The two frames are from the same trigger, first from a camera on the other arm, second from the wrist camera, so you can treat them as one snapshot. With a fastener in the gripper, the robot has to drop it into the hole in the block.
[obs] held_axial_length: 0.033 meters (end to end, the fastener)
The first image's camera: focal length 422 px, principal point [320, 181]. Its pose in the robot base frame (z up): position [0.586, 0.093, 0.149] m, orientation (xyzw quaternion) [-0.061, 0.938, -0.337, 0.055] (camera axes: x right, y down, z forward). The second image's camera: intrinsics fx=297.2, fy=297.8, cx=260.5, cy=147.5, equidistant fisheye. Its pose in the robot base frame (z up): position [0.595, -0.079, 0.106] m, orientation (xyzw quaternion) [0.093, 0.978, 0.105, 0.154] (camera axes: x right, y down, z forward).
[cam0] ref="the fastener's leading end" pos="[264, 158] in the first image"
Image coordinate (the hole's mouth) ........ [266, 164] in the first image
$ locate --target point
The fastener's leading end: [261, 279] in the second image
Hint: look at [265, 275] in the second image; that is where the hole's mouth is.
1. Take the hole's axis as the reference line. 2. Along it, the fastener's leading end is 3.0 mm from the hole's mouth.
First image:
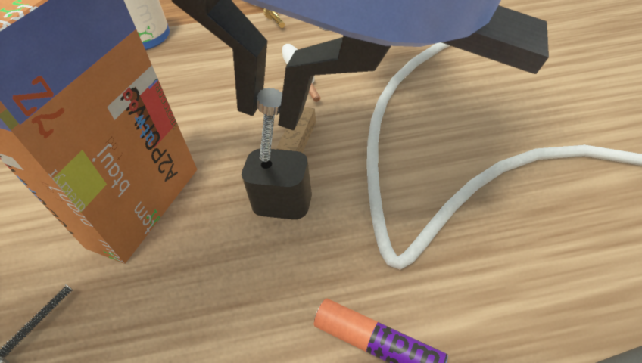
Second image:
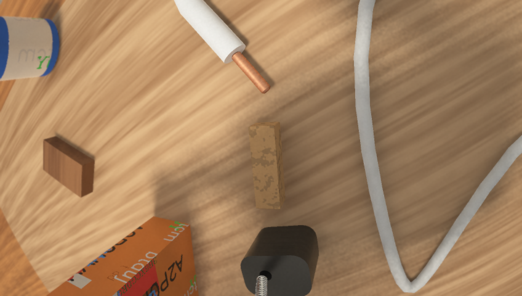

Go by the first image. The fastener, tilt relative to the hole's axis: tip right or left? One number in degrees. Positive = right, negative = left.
-11.8
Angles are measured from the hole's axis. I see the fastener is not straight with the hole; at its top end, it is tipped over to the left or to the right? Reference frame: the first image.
It is tipped to the right.
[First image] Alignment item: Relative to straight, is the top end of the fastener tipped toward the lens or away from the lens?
The top end is tipped 7.7° toward the lens.
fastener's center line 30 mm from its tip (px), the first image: [270, 104]
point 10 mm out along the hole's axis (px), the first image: [262, 147]
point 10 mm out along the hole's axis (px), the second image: [257, 292]
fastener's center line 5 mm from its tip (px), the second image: [261, 288]
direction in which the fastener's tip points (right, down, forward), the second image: [0.04, -0.23, 0.97]
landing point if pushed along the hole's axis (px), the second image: [264, 274]
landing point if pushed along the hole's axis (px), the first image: [265, 163]
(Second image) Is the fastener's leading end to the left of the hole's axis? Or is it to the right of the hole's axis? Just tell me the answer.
left
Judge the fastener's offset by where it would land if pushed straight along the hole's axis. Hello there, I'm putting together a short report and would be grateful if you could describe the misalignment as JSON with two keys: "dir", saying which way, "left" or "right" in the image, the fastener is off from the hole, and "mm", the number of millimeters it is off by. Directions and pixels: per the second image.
{"dir": "left", "mm": 1}
